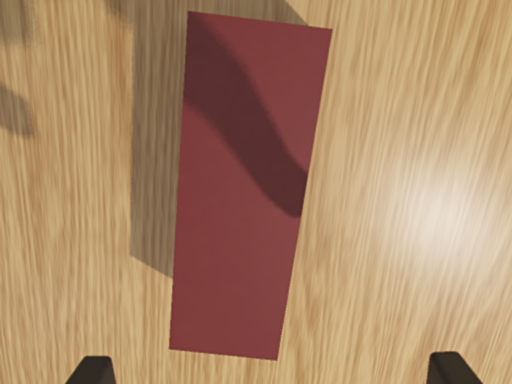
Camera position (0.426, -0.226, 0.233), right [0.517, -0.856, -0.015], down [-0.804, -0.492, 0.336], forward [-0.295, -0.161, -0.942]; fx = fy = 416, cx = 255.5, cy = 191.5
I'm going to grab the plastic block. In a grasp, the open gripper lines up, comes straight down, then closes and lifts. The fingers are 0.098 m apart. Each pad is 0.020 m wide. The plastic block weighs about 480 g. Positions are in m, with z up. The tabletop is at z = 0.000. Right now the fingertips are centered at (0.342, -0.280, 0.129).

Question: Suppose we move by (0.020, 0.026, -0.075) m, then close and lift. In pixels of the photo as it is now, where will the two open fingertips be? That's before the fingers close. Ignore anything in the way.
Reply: (136, 204) and (349, 199)

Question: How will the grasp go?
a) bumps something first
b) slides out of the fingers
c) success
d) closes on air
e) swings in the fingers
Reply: c

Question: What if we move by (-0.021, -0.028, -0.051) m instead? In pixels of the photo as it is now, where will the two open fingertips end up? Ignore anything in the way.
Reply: (189, 352) and (403, 349)
